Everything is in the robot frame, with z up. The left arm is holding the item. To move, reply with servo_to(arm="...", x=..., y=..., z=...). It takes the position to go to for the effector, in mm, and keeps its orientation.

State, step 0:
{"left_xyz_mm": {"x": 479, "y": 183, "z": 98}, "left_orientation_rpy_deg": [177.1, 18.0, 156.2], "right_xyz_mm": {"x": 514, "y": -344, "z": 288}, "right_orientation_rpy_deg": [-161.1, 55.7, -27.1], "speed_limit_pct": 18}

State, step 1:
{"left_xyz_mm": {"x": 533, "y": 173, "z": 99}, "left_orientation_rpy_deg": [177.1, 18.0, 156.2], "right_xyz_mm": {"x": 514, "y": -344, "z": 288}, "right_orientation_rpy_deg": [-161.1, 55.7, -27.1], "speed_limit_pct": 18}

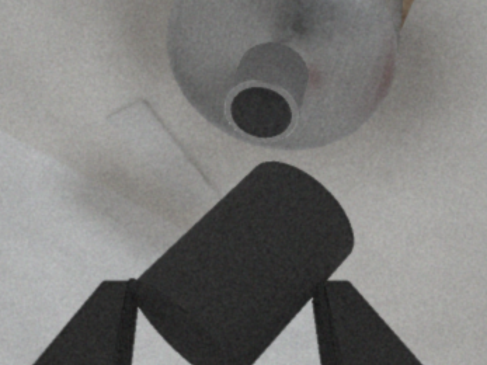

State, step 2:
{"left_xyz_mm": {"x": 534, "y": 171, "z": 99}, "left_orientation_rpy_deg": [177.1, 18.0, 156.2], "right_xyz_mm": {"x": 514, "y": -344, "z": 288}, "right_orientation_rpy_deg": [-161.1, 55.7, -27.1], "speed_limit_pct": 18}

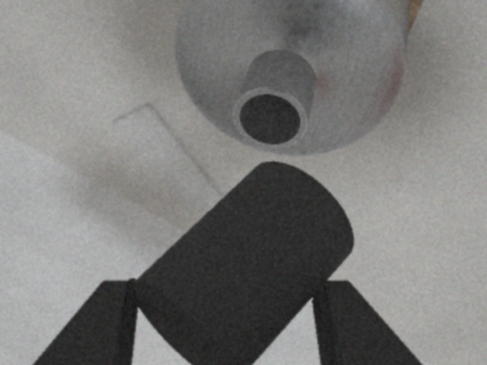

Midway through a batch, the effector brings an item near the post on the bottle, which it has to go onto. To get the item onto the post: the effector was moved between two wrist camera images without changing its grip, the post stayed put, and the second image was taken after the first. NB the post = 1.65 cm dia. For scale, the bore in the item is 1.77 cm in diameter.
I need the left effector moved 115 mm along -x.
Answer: servo_to(arm="left", x=419, y=171, z=99)
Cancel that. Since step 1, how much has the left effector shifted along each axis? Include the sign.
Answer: {"x": 1, "y": -2, "z": 0}
